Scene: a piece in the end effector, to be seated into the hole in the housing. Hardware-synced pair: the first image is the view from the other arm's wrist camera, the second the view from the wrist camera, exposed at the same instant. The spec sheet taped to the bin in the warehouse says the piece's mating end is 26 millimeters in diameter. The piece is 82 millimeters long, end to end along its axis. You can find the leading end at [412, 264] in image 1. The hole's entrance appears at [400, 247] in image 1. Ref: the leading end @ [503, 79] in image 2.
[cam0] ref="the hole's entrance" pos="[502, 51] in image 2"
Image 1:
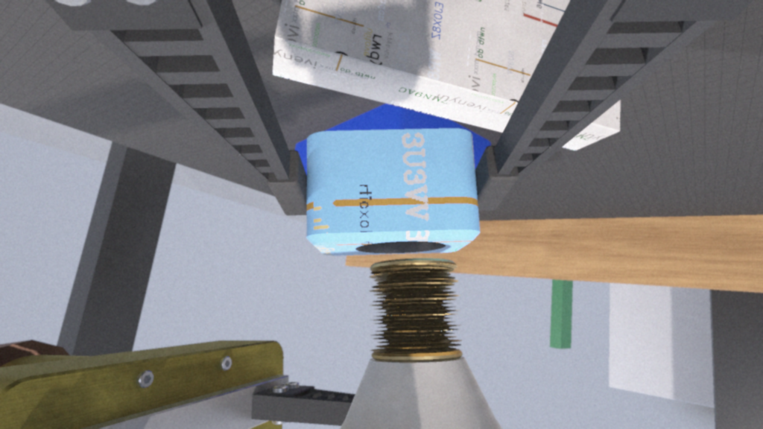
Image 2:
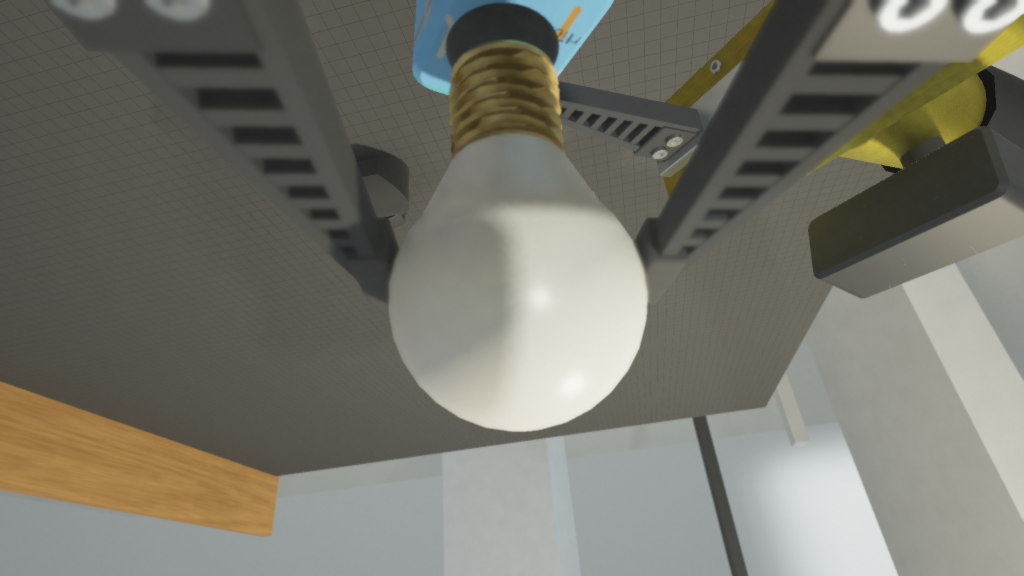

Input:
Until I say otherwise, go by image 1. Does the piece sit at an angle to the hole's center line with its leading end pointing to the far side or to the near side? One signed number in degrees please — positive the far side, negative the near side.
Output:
2

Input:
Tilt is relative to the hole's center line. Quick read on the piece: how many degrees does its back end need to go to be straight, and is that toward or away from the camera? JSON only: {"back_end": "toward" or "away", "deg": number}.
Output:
{"back_end": "away", "deg": 2}

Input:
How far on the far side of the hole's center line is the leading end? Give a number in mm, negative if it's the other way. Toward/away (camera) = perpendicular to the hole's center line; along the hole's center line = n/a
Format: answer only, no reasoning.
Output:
-1.3

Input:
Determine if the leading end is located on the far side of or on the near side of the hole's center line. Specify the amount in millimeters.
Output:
near side, 1.3 mm
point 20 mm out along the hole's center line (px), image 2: [503, 119]
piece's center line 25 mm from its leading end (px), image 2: [508, 167]
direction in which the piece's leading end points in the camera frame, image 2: [-0.06, -0.92, 0.38]
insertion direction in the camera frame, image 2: [-0.02, -0.92, 0.39]
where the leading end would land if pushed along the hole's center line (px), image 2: [502, 62]
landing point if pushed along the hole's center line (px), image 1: [411, 246]
